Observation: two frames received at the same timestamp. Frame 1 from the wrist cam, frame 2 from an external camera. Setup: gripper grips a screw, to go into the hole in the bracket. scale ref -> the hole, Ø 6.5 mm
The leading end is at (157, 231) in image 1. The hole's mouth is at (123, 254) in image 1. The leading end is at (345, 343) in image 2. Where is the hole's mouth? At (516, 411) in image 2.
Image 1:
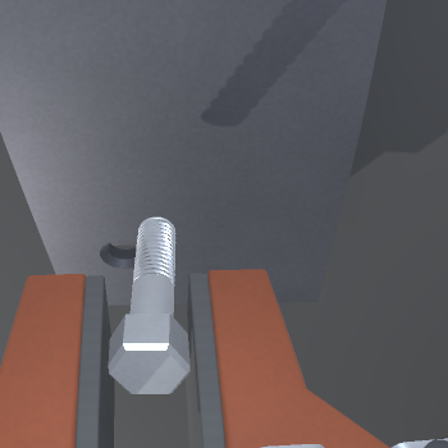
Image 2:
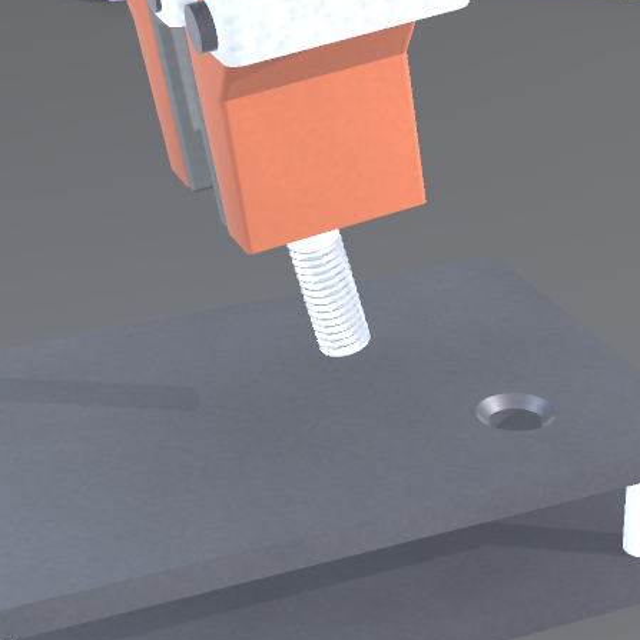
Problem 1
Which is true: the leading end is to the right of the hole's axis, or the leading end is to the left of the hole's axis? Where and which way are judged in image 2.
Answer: Left
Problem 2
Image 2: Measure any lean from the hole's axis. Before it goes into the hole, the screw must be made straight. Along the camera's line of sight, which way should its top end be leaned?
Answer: Away from the camera
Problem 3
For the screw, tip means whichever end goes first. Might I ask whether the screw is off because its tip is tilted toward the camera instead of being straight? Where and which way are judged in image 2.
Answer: No
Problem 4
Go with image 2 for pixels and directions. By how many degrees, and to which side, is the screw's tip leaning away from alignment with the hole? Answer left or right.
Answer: 13.9 degrees, right
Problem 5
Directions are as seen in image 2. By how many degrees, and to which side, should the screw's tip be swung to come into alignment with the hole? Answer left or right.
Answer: 13.9 degrees, left
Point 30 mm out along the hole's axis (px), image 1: (113, 400)
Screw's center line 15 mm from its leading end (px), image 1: (153, 295)
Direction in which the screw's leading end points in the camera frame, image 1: [0.02, -0.73, 0.68]
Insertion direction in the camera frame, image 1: [0.02, -0.88, 0.47]
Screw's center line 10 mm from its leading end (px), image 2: (322, 267)
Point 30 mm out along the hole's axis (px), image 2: (524, 167)
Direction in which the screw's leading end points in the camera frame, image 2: [0.20, 0.79, 0.58]
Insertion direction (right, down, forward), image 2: [-0.04, 0.87, 0.49]
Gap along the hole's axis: 8.7 mm
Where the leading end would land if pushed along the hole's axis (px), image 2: (346, 411)
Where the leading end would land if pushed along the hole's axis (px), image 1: (158, 190)
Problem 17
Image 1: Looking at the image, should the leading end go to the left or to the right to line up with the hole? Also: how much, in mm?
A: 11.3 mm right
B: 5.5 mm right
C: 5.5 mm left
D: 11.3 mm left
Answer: C
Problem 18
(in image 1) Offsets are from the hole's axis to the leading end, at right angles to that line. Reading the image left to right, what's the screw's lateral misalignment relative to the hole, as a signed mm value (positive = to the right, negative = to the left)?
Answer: +5.5 mm
